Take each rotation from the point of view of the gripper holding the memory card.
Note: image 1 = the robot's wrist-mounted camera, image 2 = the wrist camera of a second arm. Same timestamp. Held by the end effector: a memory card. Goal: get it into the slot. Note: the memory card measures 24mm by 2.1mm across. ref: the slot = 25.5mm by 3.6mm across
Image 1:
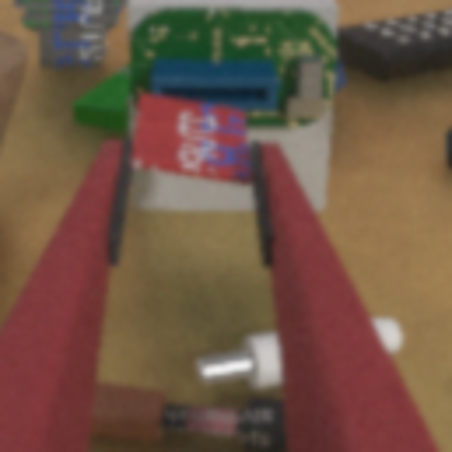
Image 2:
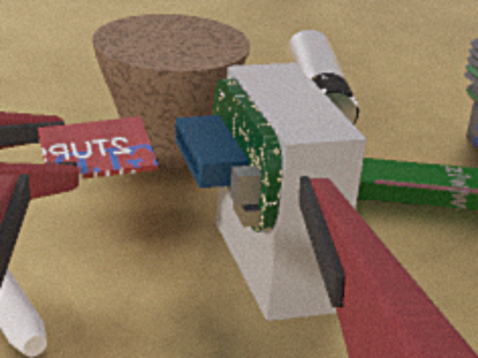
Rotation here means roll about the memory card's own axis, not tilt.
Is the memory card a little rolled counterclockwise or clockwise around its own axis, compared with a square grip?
clockwise

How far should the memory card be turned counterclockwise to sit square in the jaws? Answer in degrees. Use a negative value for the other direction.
10.0
